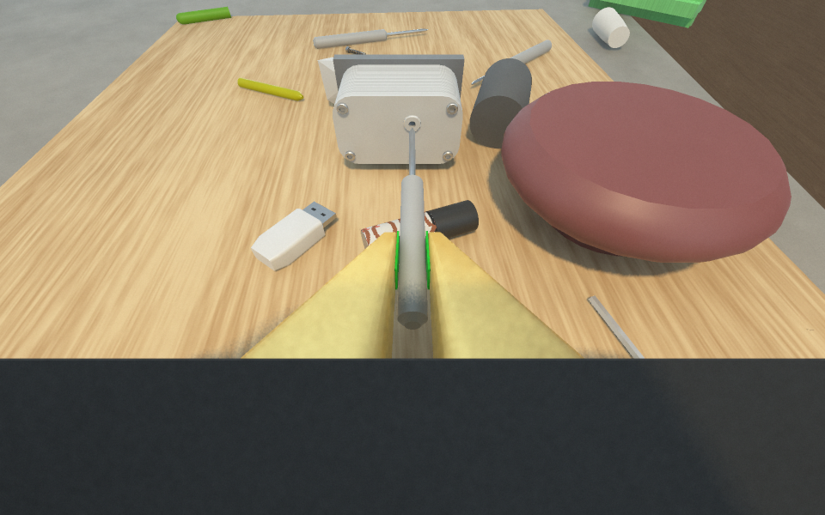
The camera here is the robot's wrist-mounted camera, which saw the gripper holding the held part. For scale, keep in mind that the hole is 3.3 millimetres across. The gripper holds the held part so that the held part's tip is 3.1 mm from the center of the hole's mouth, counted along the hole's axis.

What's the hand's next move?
It's lined up and straight, so guide it straight in.
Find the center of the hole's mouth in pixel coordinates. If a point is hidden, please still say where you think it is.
(412, 124)
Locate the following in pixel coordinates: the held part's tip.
(412, 127)
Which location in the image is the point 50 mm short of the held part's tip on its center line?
(412, 197)
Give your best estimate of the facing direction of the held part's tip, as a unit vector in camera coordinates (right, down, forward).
[0.00, -0.77, 0.64]
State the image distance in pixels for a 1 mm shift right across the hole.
2.1
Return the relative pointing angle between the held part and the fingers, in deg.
14.8 degrees
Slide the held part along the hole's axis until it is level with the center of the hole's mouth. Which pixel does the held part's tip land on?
(412, 124)
